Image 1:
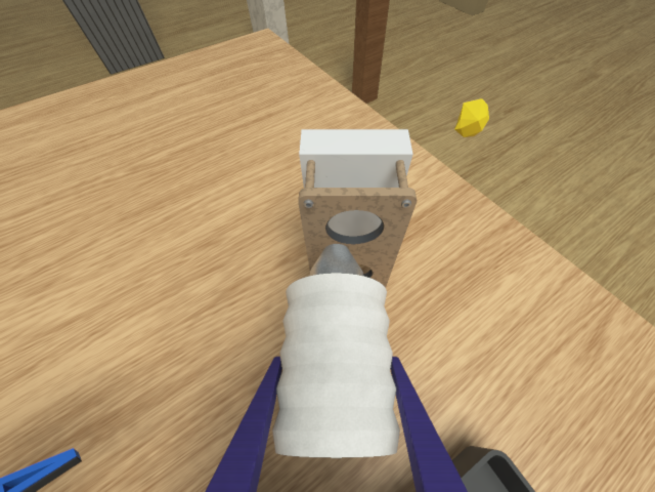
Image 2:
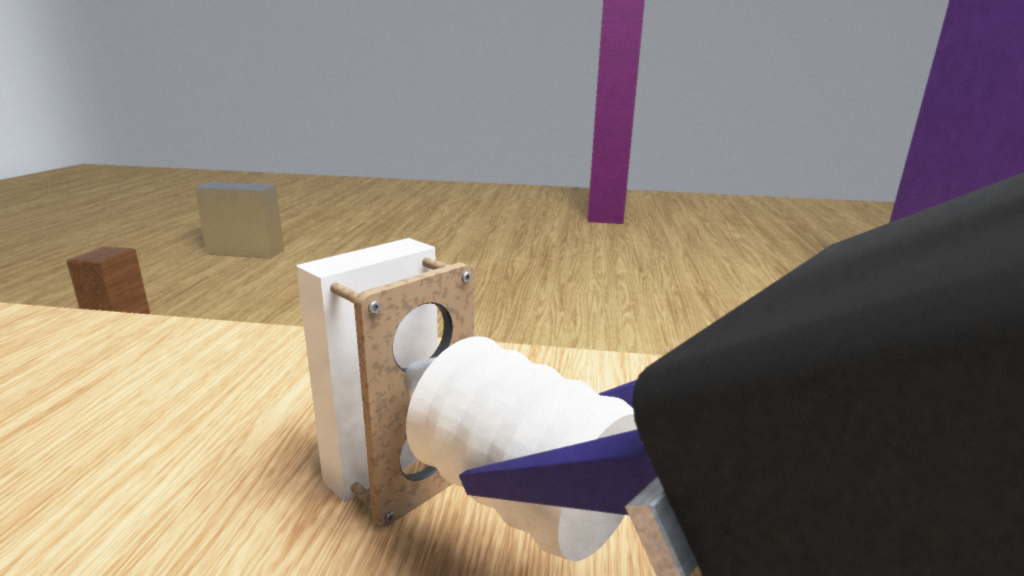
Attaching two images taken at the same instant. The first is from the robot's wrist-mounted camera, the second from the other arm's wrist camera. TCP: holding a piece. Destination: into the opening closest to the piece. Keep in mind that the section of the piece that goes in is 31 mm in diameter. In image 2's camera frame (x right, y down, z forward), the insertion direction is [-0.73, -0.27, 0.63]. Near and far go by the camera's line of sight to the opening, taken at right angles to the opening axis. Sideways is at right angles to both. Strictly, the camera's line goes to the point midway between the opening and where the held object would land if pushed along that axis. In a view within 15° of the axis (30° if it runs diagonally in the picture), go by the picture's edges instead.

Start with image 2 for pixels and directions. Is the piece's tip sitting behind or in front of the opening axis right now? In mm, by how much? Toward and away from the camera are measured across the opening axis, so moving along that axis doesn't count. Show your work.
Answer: Image 2: leading end at x=416, y=375, opening at x=424, y=338
Image 1: leading end at x=336, y=250, opening at x=354, y=228
Let g be the gap along the axis, d the offset away from image 2's camera, and s the offset downward in image 2
s ≈ 16.0 mm
In image 2 it looks 4.8 mm out along the axis: 0.7 g + 0.71 d - 0.03 s = 4.8
In image 1 it looks -11.8 mm across the axis (right is positive): 0.69 d - 0.72 s = -11.8
Solving: g = 8.0 mm, d = -0.4 mm
Final answer: 0.4 mm in front

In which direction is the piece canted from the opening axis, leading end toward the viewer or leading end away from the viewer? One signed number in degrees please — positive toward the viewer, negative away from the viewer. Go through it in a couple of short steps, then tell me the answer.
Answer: If it were straight, the piece would be seen about 46° from end-on
It's seen about 46° from end-on
Its rear end leans 46 - 46 = 0°
Final answer: 0
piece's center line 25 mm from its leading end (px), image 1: x=336, y=287
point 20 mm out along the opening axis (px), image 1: x=355, y=258
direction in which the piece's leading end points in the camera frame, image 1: [0.00, -0.86, 0.52]
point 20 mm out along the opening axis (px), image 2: x=453, y=353
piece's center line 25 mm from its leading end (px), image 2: x=454, y=397
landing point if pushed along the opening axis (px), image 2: x=405, y=369
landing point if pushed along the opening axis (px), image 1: x=336, y=239

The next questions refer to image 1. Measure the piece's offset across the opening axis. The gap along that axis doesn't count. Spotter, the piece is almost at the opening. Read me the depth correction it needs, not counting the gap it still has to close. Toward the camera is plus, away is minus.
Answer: +11.2 mm

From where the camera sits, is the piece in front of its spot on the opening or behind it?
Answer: behind
